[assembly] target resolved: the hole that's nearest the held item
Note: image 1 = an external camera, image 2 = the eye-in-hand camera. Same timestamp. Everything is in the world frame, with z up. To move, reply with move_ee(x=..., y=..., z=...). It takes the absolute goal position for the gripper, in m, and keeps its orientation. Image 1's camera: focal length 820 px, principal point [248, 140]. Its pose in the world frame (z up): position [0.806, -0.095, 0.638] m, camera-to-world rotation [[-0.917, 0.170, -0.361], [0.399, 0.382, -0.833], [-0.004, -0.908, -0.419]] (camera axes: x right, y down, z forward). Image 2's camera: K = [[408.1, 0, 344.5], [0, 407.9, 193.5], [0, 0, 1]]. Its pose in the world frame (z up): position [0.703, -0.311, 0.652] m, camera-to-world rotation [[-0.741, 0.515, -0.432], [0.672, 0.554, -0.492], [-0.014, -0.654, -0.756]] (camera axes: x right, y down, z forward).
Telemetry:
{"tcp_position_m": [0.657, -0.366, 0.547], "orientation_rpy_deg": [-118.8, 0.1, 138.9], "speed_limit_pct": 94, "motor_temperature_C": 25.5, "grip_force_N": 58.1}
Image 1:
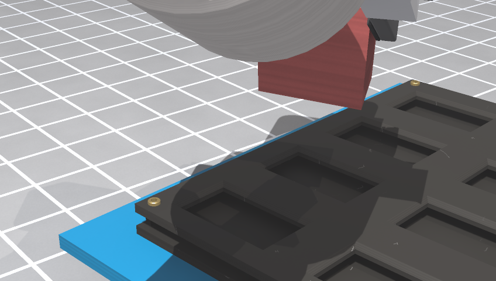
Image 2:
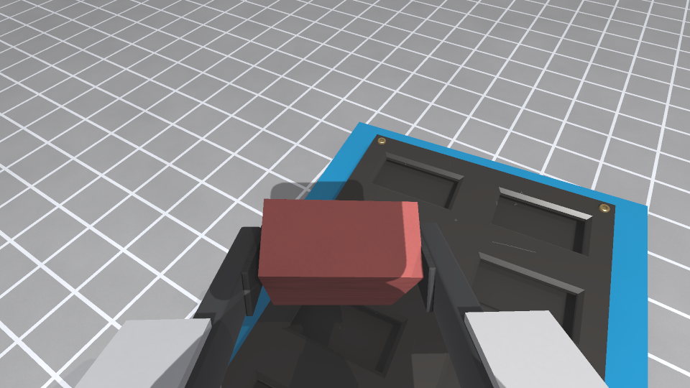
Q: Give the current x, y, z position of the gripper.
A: [0.657, -0.366, 0.547]
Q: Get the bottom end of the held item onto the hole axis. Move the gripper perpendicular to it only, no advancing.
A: move_ee(x=0.655, y=-0.362, z=0.547)
